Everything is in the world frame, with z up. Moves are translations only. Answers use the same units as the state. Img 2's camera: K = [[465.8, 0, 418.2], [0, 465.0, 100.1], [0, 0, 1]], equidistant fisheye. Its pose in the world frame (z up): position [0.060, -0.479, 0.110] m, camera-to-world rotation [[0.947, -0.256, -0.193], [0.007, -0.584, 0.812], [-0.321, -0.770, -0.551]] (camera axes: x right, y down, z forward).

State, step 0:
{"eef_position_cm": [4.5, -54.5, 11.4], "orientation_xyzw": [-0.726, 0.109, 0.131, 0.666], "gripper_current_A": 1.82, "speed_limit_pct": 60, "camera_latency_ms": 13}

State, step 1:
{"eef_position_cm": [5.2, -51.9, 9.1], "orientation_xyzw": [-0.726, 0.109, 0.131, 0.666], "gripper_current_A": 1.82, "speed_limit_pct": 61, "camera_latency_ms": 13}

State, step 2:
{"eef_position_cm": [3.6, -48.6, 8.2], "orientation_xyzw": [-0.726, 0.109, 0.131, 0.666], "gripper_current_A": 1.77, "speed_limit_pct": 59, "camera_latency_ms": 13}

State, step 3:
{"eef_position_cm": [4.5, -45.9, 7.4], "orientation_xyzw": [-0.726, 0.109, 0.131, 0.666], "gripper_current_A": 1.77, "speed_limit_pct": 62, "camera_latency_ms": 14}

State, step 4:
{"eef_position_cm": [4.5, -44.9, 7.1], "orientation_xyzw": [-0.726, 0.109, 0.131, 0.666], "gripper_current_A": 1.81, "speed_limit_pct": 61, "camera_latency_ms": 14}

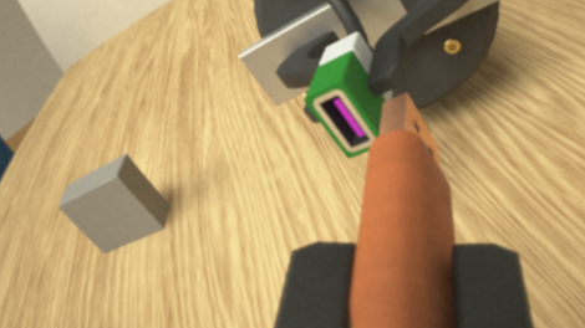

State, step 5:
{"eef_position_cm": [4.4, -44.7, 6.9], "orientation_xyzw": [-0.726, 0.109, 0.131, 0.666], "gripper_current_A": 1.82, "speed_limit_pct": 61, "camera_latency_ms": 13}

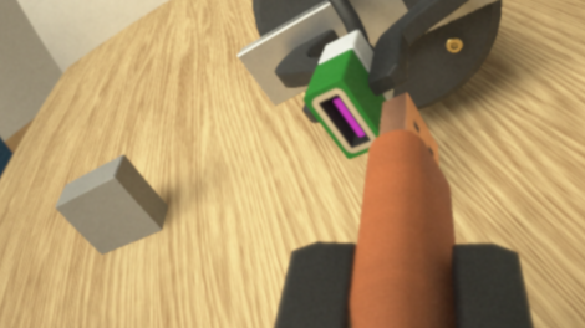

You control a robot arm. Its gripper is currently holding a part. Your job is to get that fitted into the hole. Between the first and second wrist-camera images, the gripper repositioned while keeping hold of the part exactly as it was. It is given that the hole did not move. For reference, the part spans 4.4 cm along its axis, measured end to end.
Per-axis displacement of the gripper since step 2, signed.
[0.8, 3.9, -1.3]

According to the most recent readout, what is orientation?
[-0.726, 0.109, 0.131, 0.666]
